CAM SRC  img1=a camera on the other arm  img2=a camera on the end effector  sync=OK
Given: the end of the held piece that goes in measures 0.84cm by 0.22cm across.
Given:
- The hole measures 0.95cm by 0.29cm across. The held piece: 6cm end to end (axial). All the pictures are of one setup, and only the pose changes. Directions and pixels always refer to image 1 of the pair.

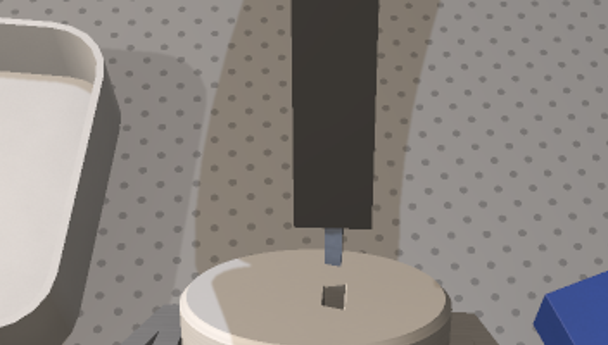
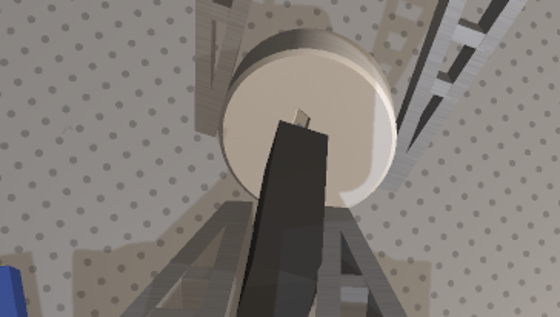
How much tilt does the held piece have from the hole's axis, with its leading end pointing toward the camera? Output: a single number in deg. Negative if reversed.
0
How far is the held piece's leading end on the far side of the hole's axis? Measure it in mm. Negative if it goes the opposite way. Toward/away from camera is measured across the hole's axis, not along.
-0.2
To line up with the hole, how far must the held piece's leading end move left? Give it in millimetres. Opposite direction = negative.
-0.1

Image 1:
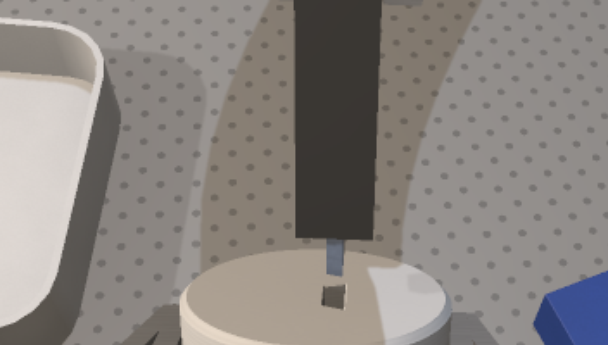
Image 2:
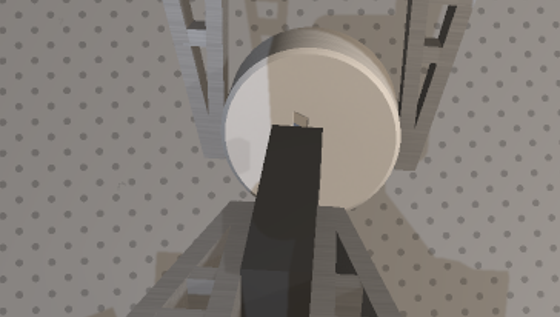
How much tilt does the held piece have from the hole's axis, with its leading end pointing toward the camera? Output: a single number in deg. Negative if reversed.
0
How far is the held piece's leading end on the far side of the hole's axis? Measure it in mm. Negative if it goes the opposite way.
-0.1
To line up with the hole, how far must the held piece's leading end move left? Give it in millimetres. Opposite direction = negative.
0.1

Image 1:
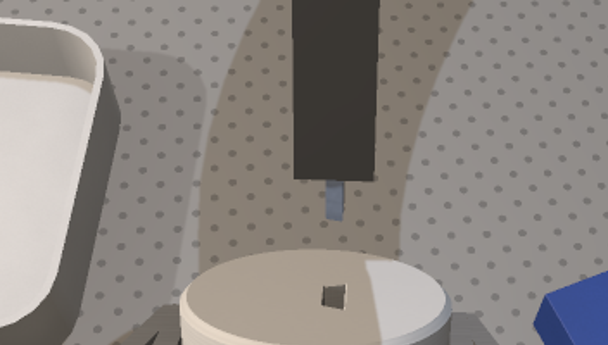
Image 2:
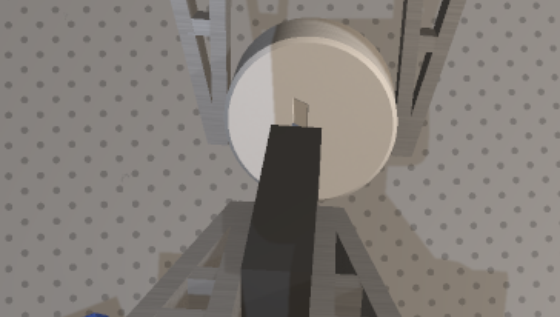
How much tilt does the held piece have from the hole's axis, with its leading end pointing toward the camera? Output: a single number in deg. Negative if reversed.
0
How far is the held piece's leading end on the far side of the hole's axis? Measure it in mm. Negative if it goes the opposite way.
0.0
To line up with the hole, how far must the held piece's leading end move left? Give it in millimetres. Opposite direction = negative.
0.0

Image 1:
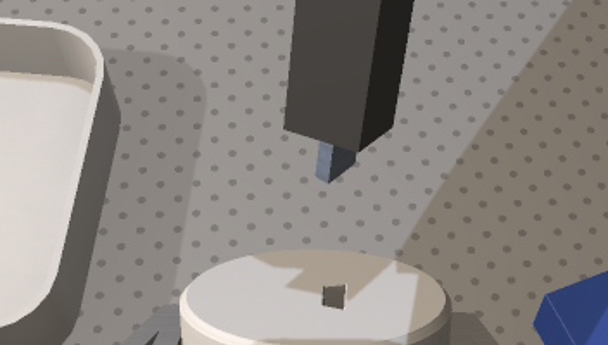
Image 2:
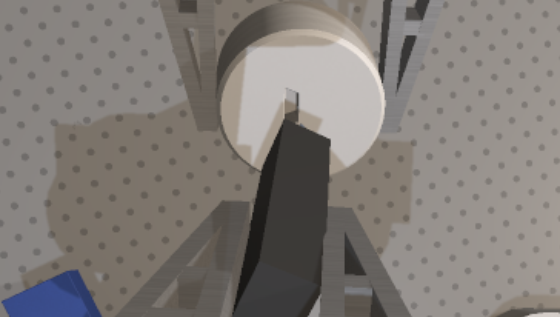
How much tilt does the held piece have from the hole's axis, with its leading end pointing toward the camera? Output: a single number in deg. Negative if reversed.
-8
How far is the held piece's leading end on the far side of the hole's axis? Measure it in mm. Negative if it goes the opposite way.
-2.0
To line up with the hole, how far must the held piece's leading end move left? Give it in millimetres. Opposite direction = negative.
-0.2

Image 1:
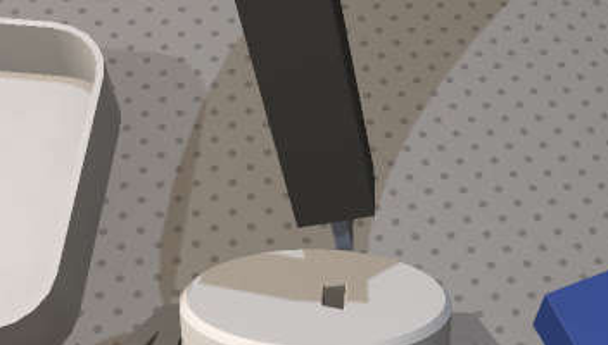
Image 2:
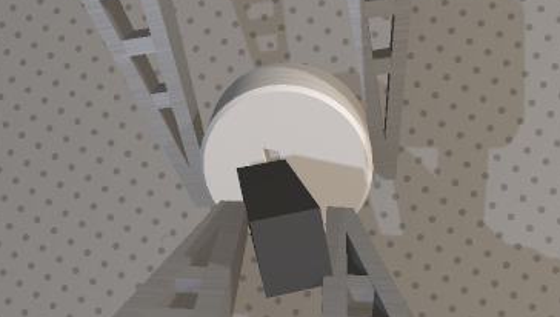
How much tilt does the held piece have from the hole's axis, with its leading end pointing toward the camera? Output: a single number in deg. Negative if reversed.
-14
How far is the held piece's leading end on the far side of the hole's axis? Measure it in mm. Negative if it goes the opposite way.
-0.1
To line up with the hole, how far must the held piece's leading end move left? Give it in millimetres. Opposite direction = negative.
1.5
